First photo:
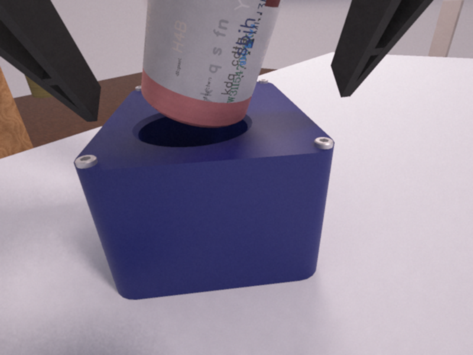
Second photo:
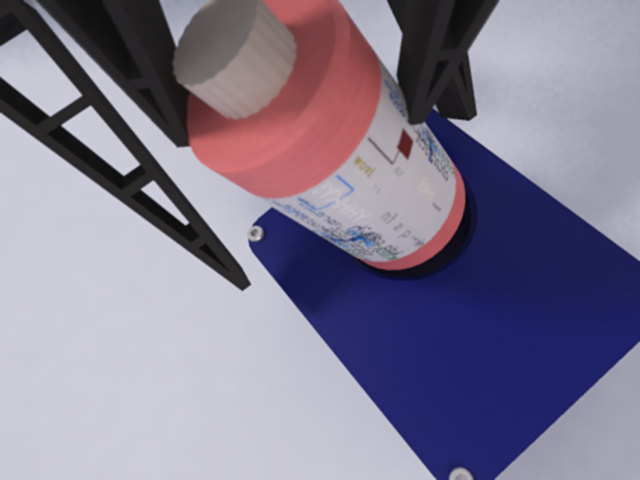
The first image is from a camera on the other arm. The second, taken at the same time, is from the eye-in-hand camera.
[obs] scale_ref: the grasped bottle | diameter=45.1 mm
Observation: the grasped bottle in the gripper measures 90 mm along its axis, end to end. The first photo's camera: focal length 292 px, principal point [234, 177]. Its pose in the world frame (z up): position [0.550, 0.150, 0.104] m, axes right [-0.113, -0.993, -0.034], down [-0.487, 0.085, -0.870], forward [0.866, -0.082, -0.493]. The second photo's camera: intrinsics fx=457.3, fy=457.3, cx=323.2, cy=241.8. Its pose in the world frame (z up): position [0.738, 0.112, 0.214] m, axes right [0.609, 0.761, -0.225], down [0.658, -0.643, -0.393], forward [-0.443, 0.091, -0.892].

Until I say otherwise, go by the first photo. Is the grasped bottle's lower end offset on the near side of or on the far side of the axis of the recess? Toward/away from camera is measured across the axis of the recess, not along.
far side
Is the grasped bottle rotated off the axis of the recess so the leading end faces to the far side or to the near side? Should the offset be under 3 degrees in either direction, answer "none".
far side
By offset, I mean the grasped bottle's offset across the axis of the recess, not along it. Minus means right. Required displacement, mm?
2 mm
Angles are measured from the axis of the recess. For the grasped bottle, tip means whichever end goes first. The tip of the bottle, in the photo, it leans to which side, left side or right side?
left
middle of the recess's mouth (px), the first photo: [193, 123]
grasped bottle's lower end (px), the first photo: [195, 101]
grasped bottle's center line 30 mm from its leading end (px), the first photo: [210, 28]
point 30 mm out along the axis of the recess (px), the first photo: [185, 49]
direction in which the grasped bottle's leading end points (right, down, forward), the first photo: [-0.27, 0.75, 0.60]
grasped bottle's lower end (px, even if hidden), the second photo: [401, 208]
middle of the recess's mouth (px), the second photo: [403, 213]
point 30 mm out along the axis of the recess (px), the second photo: [396, 170]
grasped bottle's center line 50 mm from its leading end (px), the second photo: [324, 138]
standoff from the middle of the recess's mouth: 9 mm
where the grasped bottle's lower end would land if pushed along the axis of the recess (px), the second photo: [403, 220]
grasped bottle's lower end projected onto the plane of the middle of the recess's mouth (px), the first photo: [197, 121]
